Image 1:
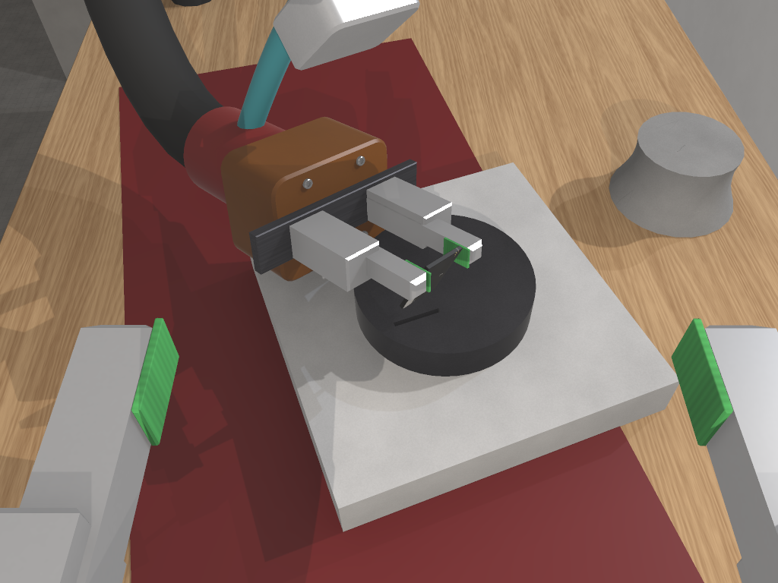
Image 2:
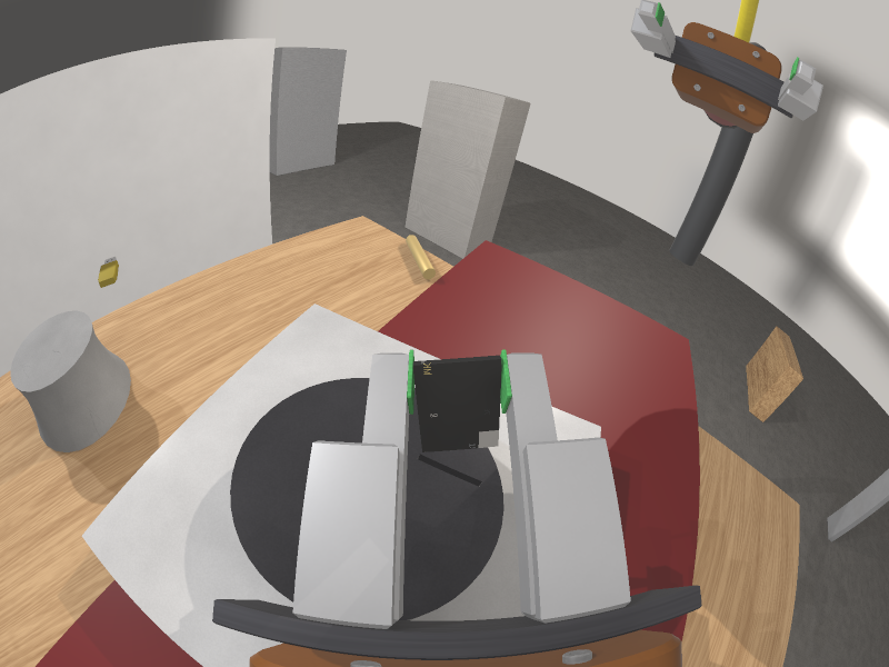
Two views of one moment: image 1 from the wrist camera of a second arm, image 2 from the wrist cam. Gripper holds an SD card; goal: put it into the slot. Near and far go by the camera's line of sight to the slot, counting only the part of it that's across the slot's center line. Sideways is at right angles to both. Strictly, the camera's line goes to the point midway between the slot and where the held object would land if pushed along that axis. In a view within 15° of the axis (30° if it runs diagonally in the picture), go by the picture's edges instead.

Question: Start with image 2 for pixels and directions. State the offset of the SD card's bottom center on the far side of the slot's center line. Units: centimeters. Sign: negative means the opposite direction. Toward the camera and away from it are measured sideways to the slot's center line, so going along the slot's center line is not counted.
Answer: 0.0
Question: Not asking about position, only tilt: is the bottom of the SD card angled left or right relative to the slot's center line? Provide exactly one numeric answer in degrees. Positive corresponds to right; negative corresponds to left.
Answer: 19
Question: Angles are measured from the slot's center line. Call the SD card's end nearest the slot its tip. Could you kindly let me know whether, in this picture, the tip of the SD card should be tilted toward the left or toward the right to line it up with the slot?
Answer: The tip should be tilted toward the left.
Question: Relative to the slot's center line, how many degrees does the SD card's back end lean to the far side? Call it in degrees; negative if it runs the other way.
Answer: 11
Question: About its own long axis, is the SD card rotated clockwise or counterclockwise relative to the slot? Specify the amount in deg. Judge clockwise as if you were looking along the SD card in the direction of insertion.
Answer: Counterclockwise, 24°
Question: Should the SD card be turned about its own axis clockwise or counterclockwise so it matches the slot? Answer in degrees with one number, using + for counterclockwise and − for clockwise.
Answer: -24
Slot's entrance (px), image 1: (417, 317)
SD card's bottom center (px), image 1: (417, 296)
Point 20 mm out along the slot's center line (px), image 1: (417, 291)
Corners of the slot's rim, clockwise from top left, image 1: (393, 322), (438, 308), (440, 311), (395, 326)
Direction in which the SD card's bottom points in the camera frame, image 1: [-0.34, 0.56, 0.75]
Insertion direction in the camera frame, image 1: [0.03, 0.64, 0.77]
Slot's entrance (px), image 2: (449, 470)
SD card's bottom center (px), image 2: (460, 447)
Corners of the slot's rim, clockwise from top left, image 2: (419, 453), (482, 481), (479, 487), (416, 458)
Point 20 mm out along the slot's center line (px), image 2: (462, 441)
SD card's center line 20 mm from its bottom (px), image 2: (458, 396)
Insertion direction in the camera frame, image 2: [-0.18, 0.74, 0.65]
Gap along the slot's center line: 1.6 cm
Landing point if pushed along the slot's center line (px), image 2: (449, 470)
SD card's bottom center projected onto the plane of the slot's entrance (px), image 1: (417, 317)
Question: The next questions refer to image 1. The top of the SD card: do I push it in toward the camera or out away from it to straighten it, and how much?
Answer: Out away from the camera, 2 degrees
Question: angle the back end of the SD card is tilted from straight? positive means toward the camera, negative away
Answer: +2°
